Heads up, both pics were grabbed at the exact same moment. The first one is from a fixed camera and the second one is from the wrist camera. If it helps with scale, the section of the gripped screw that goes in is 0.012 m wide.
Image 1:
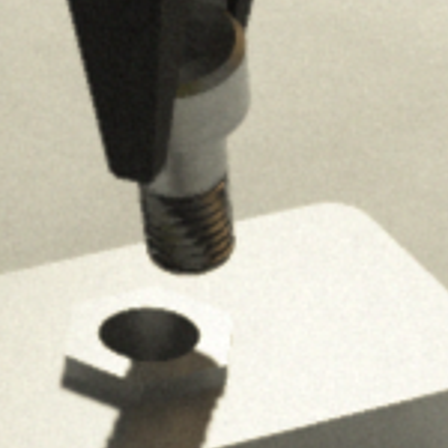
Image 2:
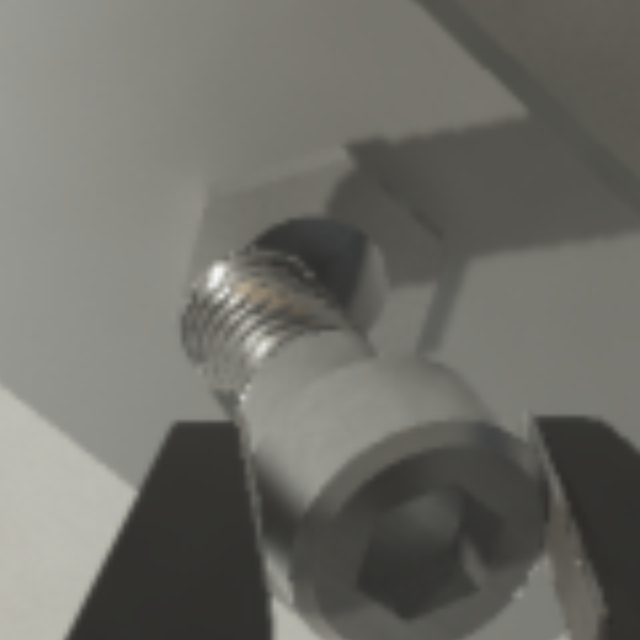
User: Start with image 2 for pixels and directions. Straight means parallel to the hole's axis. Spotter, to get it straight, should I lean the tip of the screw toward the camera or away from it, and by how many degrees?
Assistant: Away from the camera, 4.1°
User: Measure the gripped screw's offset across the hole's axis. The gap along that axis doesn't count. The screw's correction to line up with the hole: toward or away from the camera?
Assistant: Away
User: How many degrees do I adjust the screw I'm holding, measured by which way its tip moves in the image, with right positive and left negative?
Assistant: 15.0°
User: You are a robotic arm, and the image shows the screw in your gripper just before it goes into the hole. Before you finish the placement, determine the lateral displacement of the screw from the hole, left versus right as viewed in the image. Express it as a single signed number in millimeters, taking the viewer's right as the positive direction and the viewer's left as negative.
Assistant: -5.3 mm
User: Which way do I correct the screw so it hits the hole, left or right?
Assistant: right
